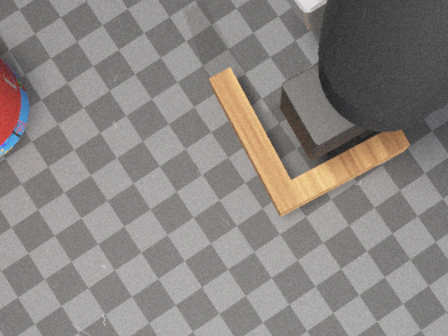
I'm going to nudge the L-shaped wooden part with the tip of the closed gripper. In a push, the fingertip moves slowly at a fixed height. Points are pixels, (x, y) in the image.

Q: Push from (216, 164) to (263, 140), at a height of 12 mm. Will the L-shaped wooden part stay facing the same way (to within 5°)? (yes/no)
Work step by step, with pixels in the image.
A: In the image, it goes mostly right.
The center of mass is at (296, 153).
The push's line passes above the center of mass.
Pushing right, above the center of mass, turns it clockwise.
Answer: no
